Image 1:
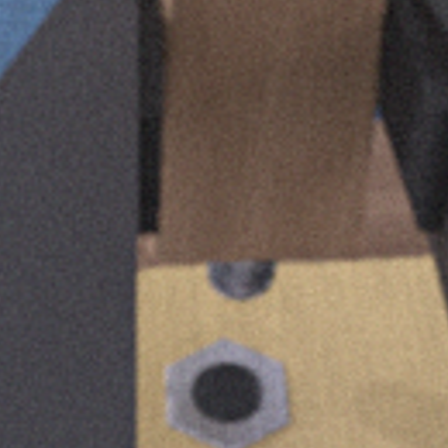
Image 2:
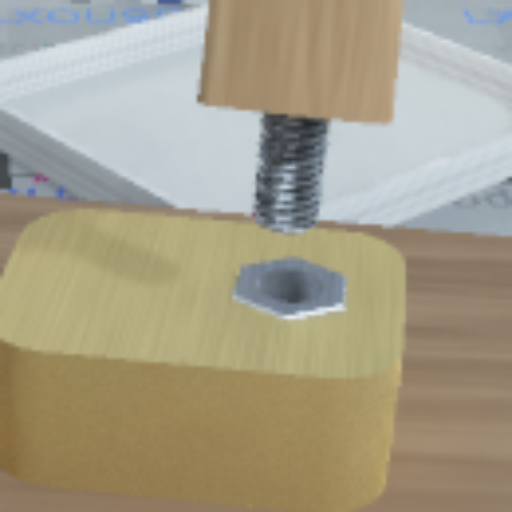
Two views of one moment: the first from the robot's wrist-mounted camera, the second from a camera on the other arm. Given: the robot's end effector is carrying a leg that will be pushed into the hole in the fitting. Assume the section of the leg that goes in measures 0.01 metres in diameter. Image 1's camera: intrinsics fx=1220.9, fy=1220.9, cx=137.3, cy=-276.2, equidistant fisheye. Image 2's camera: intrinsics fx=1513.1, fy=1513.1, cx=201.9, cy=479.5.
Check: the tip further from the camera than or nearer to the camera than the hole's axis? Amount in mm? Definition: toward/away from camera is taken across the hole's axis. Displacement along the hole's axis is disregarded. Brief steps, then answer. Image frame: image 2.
Image 2: tip at (285, 219), hole at (290, 285)
Image 1: tip at (241, 274), hole at (227, 392)
Let g be the gap along the axis, d the offset away from image 2's camera, and s the offset to the right in image 2
s ≈ -1.6 mm
In image 2 it looks 9.5 mm out along the axis: 0.87 g + 0.49 d = 9.5
In image 1 it looks 17.0 mm out along the axis: 0.5 g - 0.85 d - 0.19 s = 17.0
Solving: g = 16.5 mm, d = -9.9 mm
Answer: nearer, 9.9 mm
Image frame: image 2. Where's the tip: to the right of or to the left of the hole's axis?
left
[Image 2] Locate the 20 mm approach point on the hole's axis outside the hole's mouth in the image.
(299, 169)
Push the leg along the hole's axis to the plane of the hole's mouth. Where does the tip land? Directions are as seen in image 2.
(277, 316)
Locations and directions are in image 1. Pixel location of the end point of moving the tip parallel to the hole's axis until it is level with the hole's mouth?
(232, 335)
